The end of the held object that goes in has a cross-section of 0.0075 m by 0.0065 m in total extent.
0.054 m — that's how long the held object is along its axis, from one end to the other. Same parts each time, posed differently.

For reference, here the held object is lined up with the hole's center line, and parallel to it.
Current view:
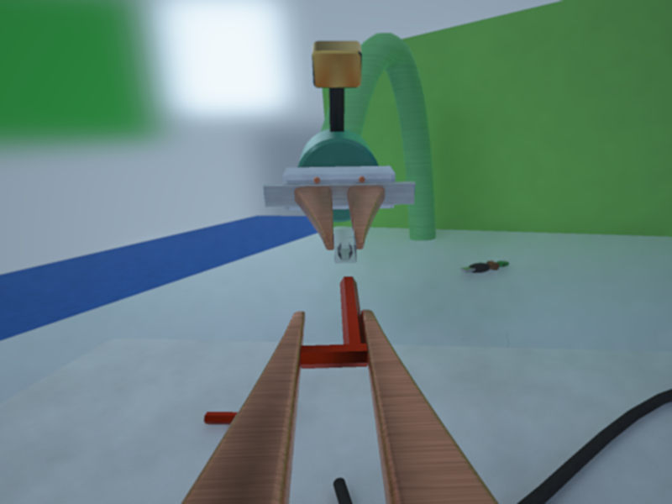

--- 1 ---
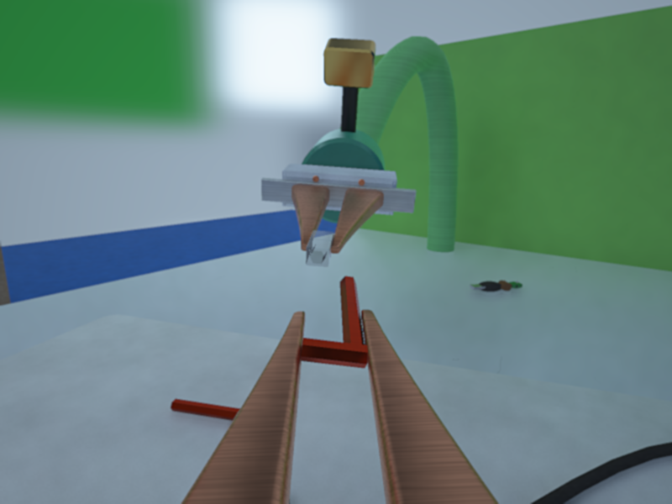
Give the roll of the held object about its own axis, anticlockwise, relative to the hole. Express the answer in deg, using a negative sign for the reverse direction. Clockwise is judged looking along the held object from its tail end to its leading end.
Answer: -6
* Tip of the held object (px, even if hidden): [347, 282]
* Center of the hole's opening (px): [317, 257]
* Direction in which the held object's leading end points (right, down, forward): [-0.04, -0.39, 0.92]
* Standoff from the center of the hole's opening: 21.5 mm

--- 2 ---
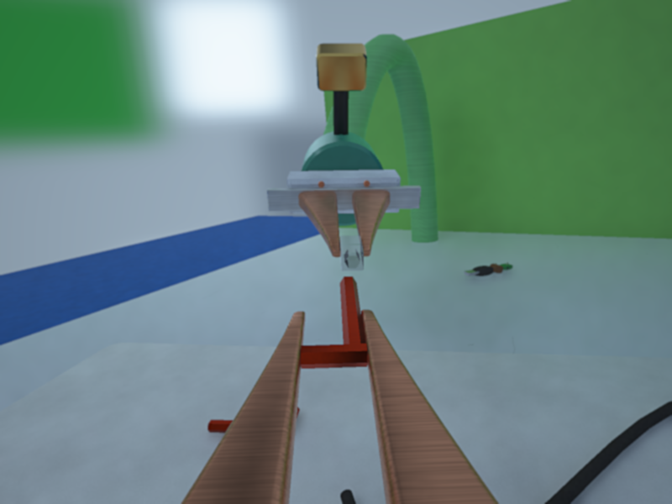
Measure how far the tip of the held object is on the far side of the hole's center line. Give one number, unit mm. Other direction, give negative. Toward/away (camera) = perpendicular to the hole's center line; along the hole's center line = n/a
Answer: -2.4
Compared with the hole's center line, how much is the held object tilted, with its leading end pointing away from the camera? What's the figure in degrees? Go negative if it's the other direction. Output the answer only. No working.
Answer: 0
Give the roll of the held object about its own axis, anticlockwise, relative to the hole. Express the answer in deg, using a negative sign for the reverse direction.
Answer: 0
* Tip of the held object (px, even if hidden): [348, 282]
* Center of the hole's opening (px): [352, 262]
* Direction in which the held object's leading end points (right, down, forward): [-0.04, -0.39, 0.92]
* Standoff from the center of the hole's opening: 24.9 mm

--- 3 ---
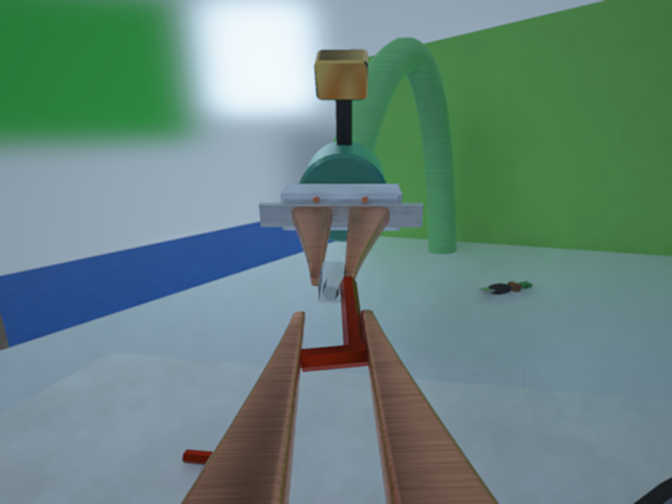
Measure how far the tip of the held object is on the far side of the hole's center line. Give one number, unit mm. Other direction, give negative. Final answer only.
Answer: -7.3
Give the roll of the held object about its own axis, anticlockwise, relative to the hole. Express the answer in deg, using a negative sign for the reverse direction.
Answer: 4
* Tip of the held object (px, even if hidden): [348, 282]
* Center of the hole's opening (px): [330, 293]
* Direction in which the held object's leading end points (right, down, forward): [-0.04, -0.39, 0.92]
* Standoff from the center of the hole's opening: 1.4 mm

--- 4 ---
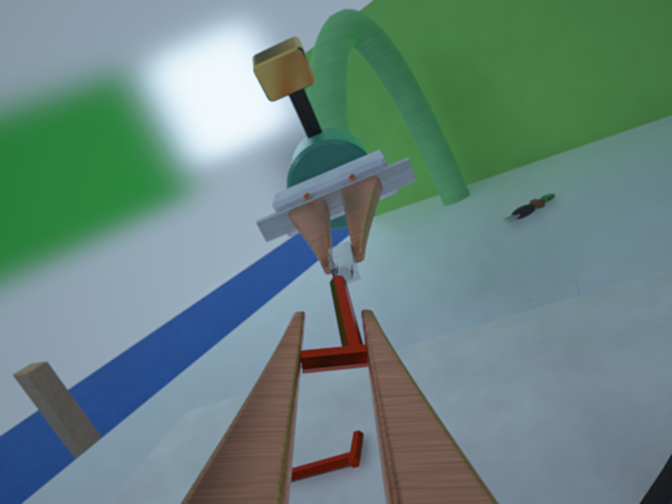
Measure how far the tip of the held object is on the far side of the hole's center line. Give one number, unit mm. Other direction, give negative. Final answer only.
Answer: 1.2
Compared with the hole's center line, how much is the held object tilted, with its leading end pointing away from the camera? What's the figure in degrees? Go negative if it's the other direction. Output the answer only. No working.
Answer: -1
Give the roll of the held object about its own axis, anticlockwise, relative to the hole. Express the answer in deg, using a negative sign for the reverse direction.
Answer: -21
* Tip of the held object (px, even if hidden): [337, 281]
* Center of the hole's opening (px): [345, 274]
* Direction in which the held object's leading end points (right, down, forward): [-0.13, -0.41, 0.90]
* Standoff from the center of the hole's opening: 3.2 mm

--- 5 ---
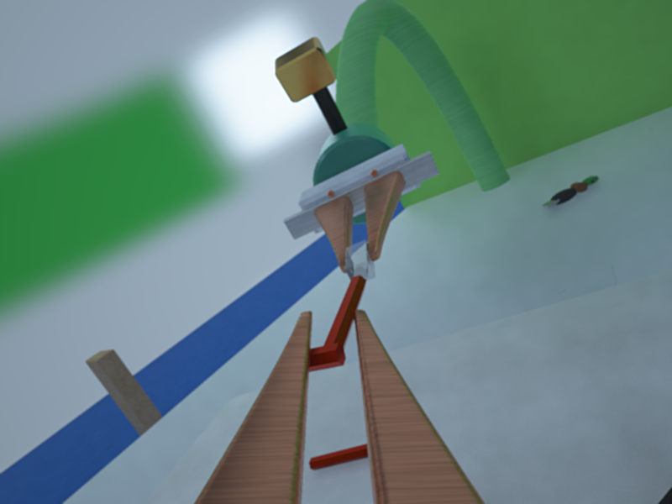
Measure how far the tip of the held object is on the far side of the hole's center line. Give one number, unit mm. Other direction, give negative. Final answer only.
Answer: -1.3
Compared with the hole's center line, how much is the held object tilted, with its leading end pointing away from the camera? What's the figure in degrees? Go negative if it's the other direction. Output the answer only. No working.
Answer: 1
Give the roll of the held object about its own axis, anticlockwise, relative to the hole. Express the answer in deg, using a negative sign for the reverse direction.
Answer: -3
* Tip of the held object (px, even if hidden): [359, 281]
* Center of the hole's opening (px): [360, 273]
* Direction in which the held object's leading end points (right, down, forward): [0.22, -0.41, 0.89]
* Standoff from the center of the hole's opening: 9.5 mm

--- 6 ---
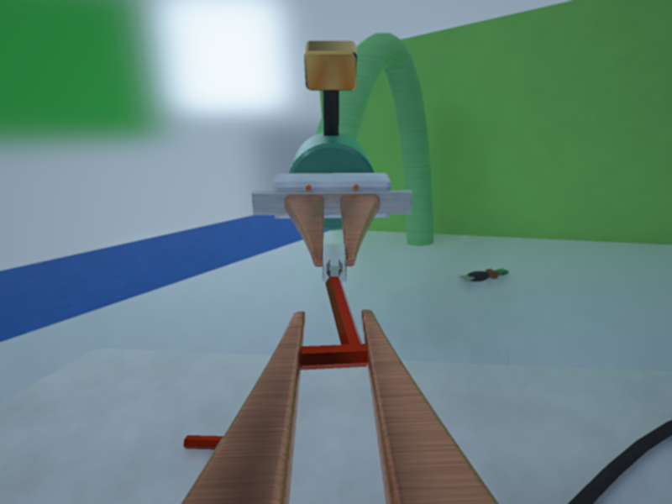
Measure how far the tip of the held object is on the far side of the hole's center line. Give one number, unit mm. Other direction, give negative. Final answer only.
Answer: -1.5
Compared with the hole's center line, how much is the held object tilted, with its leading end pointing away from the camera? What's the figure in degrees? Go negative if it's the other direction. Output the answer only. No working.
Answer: -1
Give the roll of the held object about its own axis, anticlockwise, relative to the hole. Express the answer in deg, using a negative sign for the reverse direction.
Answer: -4
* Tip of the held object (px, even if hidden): [333, 282]
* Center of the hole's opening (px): [334, 272]
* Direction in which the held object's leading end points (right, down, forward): [-0.16, -0.39, 0.90]
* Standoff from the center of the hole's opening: 12.1 mm
